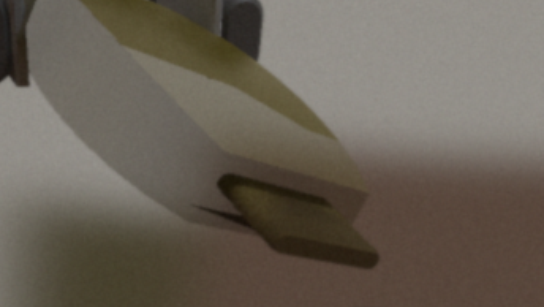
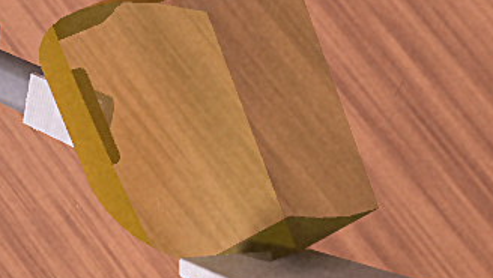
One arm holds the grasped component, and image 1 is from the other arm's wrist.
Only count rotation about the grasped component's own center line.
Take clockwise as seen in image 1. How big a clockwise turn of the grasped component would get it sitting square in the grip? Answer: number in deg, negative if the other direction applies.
-22
